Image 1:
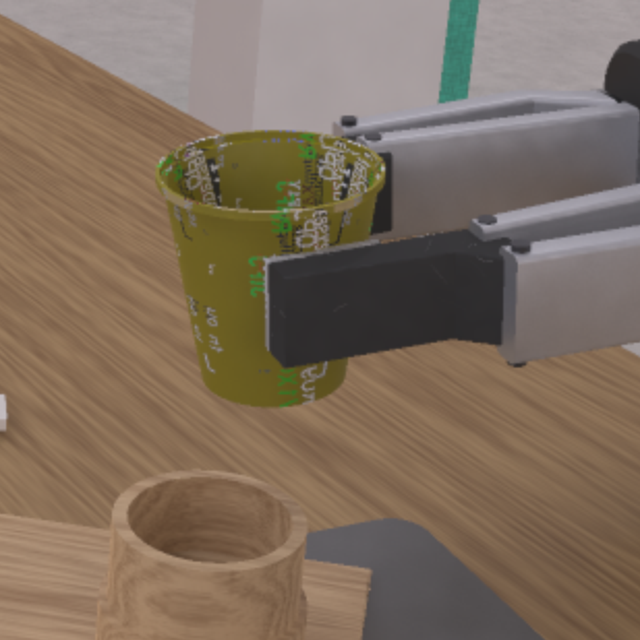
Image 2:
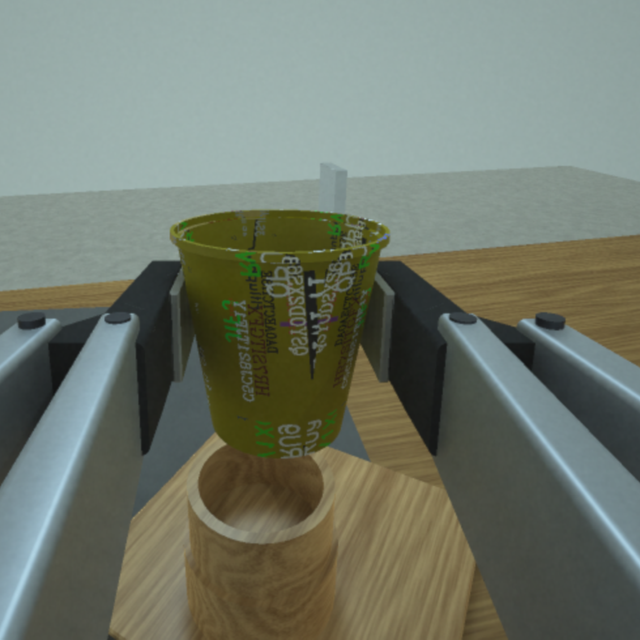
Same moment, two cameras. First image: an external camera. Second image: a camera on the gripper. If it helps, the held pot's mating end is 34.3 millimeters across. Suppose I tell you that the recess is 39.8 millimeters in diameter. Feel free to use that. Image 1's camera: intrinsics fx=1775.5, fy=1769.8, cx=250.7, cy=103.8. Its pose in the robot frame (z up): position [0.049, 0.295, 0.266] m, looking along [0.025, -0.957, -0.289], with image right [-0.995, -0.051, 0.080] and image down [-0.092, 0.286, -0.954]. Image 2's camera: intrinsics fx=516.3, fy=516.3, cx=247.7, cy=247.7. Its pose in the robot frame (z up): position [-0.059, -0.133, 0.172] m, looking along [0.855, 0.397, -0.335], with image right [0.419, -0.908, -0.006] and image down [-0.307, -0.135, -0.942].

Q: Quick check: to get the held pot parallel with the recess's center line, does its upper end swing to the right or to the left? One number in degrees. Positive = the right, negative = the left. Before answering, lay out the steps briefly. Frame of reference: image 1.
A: Tip at (273, 372)
50 mm back along its center line: (270, 177)
If it were straight, that would be at (291, 175)
The difference has a component of 21.2 px to the left
At about 4.36 px/mm, that's 21.2 / 4.36 = 4.9 mm
Its upper end leans asin(4.9 / 50) = 6° that way, so its tip points to the right
Answer: 6
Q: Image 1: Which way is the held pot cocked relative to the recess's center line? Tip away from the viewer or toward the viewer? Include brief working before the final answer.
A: If it were straight, the held pot would be seen about 65° from end-on
It's seen about 63° from end-on
Its upper end leans 65 - 63 = 2° toward the viewer, so its tip points away from the viewer
Answer: away
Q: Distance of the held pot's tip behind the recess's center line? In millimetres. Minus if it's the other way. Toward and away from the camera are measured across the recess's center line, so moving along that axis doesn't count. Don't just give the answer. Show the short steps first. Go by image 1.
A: Image 1: tip at (273, 372), recess at (210, 518)
Image 2: tip at (276, 418), recess at (260, 479)
Let g be the gap along the axis, d the offset away from image 1's camera, and s the offset to the right in image 1
s ≈ 12.0 mm
In image 1 it looks 34.9 mm out along the axis: 0.87 g + 0.5 d - 0.01 s = 34.9
In image 2 it looks 4.2 mm across the axis (right is positive): 0.92 d - 0.38 s = 4.2
Solving: g = 34.8 mm, d = 9.5 mm
Answer: 9.5
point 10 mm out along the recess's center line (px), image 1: (213, 480)
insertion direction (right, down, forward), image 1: [-0.08, 0.95, 0.29]
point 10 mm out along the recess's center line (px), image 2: (260, 454)
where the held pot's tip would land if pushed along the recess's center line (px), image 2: (274, 518)
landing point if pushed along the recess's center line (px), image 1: (261, 502)
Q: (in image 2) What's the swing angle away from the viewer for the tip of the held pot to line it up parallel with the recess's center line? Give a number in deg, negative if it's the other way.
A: 6
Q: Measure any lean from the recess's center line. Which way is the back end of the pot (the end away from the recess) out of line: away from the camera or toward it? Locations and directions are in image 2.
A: Away from the camera
